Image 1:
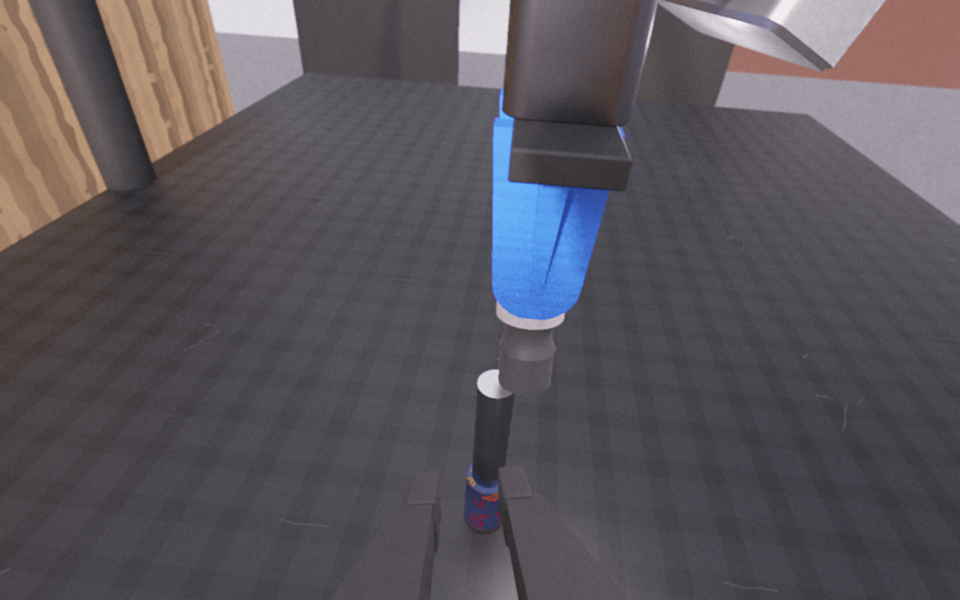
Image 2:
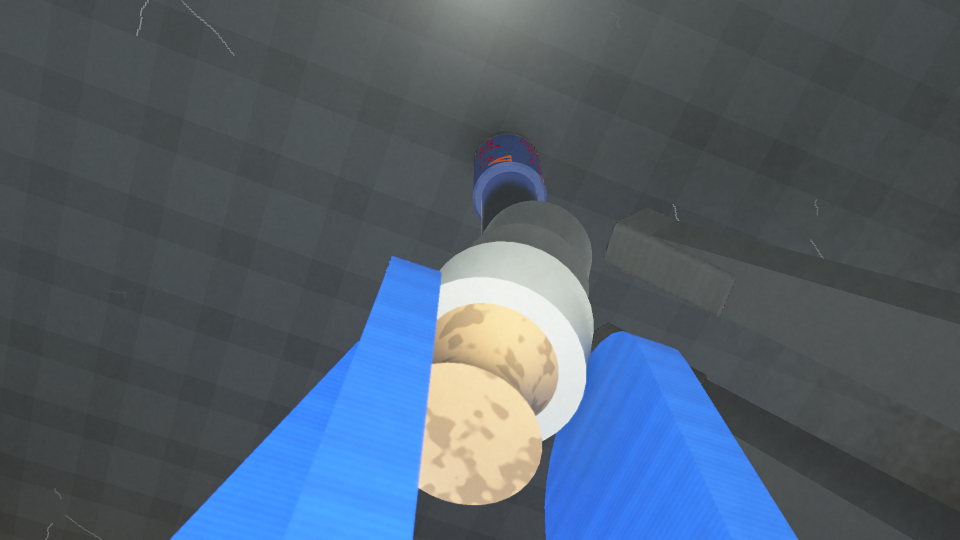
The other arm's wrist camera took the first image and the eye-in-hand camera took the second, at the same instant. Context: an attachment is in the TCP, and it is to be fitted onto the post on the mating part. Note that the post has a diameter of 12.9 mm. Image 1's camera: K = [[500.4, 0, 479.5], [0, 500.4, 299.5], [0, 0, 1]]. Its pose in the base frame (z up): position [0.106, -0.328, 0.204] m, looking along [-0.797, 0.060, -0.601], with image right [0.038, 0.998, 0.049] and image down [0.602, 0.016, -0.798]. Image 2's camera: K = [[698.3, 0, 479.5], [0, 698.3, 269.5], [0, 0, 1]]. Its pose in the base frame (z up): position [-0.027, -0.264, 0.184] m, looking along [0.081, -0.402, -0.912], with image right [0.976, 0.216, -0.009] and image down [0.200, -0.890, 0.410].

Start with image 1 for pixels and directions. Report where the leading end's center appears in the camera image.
(523, 380)
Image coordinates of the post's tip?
(496, 383)
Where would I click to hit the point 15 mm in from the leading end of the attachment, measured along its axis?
(527, 341)
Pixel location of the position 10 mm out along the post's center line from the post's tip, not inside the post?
(499, 362)
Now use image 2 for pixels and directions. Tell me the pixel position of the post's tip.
(519, 297)
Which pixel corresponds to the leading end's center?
(536, 254)
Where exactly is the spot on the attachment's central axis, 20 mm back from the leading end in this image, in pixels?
(514, 306)
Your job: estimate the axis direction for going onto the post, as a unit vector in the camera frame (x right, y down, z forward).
[0.01, -0.41, 0.91]
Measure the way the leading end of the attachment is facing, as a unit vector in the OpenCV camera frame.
[0.21, -0.36, 0.91]
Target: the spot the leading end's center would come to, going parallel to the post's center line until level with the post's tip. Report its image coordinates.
(535, 249)
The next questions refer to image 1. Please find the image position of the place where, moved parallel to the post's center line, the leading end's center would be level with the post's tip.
(523, 384)
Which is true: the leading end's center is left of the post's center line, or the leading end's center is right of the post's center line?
right
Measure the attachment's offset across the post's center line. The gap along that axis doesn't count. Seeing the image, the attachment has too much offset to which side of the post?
The right
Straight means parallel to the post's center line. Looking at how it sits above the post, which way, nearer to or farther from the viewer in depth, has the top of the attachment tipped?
Away from the viewer
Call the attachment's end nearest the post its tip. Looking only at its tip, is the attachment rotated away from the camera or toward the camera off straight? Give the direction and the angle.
Toward the camera, 12.0°
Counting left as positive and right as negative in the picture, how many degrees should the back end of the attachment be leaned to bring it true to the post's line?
-2.1°
